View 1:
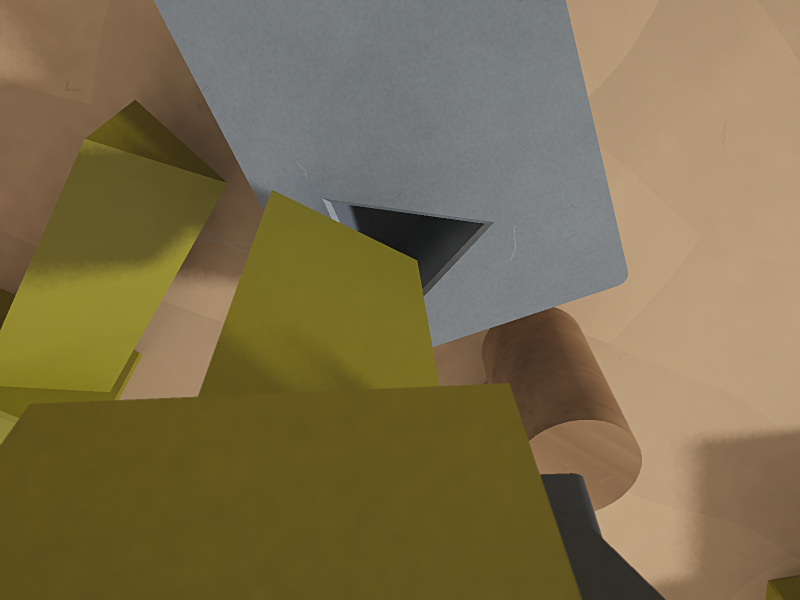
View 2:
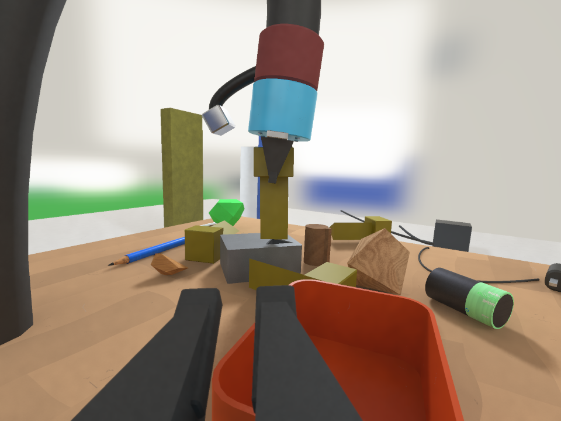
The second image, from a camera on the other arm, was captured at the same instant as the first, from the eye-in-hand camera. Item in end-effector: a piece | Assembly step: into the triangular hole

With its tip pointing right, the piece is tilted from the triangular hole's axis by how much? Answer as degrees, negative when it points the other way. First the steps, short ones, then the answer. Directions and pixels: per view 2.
Tip at [274, 237]
50 mm back along its center line: [274, 194]
If it were straight, that would be at [275, 194]
The difference has a component of 1.4 px left
At about 0.88 px/mm, that's 1.4 / 0.88 = 1.6 mm
Its tail end leans asin(1.6 / 50) = 2° that way, so its tip points right
Final answer: 2
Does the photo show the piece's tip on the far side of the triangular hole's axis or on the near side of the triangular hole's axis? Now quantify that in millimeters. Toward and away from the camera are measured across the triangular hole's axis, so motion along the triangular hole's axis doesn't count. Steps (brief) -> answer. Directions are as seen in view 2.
View 2: tip at [274, 237], triangular hole at [277, 241]
View 1: tip at [326, 263], triangular hole at [401, 255]
Let g be the gap along the axis, d the offset away from view 2's camera, and s the offset to the right in view 2
s ≈ -3.4 mm
In view 2 it looks 4.4 mm out along the axis: 0.96 g + 0.27 d = 4.4
In view 1 it looks -14.9 mm across the axis (right is positive): 1.0 d - 0.03 s = -14.9
Solving: g = 8.8 mm, d = -15.0 mm
Final answer: 15.0 mm to the near side
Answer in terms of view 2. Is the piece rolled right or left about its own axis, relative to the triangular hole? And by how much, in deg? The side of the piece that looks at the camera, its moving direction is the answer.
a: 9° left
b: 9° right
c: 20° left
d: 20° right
c
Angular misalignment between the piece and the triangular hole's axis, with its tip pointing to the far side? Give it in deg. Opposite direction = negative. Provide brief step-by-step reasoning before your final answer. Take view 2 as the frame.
If it were straight, the piece would be seen about 75° from end-on
It's seen about 76° from end-on
Its tail end leans 76 - 75 = 1° to the far side, so its tip points to the near side
Final answer: -1
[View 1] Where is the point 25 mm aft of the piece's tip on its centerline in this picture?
[319, 328]
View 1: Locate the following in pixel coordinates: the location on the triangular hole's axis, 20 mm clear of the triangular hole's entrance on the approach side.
[405, 303]
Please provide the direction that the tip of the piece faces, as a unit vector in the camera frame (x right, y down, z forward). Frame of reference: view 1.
[-0.05, -0.48, 0.88]
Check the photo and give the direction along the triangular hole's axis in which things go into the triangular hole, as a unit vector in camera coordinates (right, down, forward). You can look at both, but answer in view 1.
[-0.03, -0.50, 0.86]
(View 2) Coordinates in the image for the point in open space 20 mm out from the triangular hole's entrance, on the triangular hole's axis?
[277, 225]
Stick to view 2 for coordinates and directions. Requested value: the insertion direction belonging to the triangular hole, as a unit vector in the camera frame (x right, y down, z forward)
[-0.04, 0.99, 0.16]
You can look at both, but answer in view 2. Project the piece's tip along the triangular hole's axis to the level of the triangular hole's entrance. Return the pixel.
[274, 244]
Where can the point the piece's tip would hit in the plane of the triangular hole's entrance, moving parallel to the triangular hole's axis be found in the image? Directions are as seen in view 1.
[328, 244]
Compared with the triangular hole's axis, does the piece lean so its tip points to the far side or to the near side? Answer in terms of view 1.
Far side
